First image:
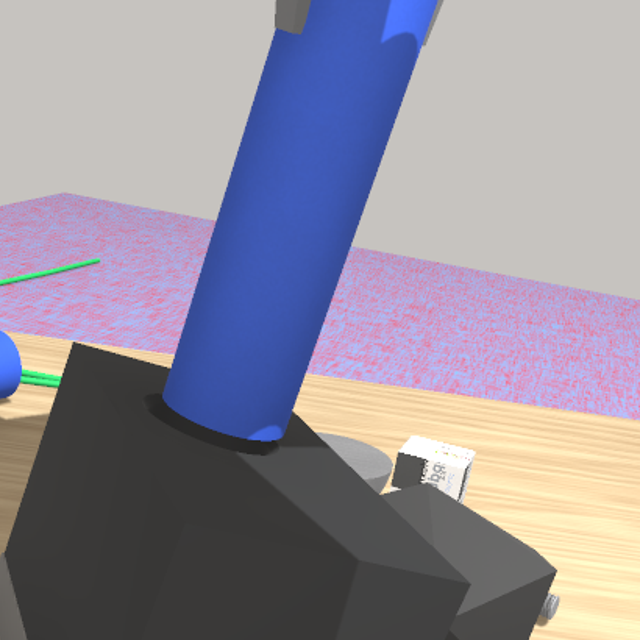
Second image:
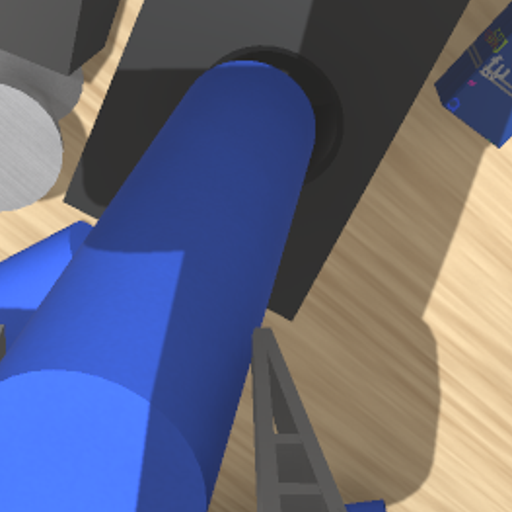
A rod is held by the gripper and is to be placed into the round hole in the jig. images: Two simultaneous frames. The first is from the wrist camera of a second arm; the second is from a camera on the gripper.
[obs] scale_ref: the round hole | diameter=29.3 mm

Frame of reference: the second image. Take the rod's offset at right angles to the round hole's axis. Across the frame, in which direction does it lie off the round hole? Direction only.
left
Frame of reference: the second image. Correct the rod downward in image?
No
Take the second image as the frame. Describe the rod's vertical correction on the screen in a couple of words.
Move it up
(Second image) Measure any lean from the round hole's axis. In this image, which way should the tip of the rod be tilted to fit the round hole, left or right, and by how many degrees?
Right, 3 degrees
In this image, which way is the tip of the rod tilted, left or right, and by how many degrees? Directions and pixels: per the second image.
Left, 3 degrees
